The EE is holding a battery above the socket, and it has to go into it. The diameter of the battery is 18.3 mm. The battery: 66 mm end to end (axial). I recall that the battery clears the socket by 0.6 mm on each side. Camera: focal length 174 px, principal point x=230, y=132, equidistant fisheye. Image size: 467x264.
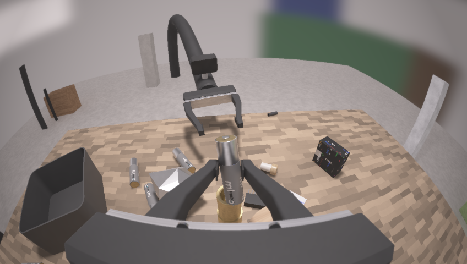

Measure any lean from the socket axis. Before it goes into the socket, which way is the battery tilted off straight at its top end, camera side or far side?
Far side

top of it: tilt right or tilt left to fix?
right

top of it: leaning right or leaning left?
left

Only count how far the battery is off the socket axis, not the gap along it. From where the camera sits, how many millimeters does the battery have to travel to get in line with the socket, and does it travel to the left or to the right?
6 mm, to the left

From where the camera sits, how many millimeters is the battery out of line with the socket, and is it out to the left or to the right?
6 mm, to the right

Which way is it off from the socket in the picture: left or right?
Right

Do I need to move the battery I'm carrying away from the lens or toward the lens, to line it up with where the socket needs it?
I need to move it away from the lens.

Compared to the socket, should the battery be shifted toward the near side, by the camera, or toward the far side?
Toward the far side, 13 mm.
